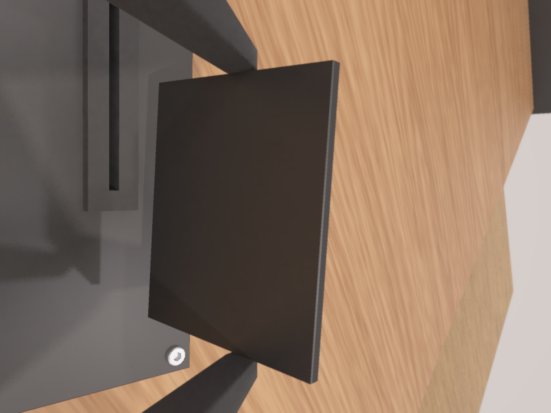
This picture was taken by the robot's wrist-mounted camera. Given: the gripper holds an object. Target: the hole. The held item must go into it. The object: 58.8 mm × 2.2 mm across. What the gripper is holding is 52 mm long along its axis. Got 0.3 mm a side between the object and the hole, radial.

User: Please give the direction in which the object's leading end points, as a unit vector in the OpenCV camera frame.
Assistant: [-0.76, -0.09, 0.64]

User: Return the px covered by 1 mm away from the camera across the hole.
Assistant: 3.7

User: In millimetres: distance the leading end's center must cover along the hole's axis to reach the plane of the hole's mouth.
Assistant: 16 mm

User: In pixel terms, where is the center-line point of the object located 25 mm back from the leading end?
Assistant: [224, 211]

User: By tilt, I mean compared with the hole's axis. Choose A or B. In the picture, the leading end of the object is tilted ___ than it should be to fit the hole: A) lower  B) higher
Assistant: B

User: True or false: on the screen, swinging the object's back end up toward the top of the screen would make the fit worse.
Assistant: False

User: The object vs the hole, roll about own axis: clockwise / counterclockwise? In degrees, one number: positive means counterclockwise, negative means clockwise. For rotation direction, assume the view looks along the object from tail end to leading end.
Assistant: -2

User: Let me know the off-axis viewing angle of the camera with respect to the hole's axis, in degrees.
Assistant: 23

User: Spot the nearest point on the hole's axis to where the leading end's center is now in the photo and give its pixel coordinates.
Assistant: [138, 70]

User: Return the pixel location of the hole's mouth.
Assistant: [114, 79]

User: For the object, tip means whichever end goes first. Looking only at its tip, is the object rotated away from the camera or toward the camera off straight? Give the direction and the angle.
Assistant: Toward the camera, 9°

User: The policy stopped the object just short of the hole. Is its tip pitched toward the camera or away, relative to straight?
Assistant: Its tip is pitched toward the camera.

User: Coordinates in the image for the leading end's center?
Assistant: [156, 201]

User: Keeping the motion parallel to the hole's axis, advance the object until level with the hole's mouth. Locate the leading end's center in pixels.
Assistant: [131, 198]
